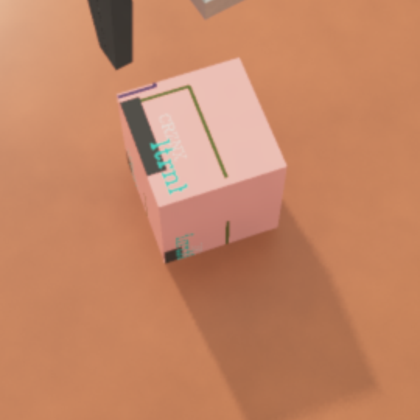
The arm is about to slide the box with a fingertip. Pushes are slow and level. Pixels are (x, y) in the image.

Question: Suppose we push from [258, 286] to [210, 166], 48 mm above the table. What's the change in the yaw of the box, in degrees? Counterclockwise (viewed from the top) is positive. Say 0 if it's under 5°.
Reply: 0
